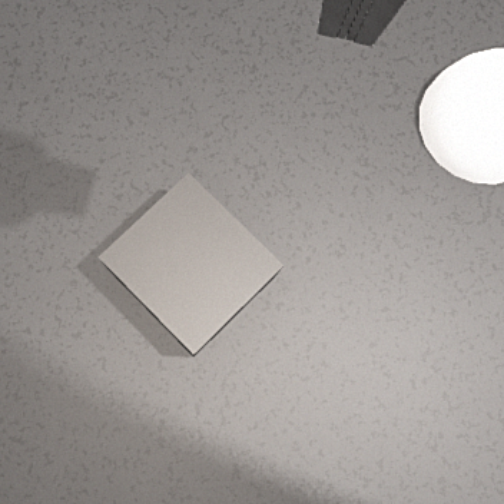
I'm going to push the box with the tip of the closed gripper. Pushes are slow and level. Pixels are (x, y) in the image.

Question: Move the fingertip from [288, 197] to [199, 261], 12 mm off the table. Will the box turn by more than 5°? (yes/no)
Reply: no
